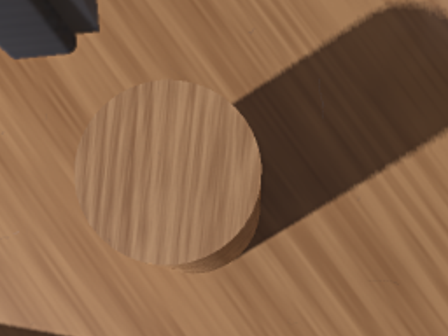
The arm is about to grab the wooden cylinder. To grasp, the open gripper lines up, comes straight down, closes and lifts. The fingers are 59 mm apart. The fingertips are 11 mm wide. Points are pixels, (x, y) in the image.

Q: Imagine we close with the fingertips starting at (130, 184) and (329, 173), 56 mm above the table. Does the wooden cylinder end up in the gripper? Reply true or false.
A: false
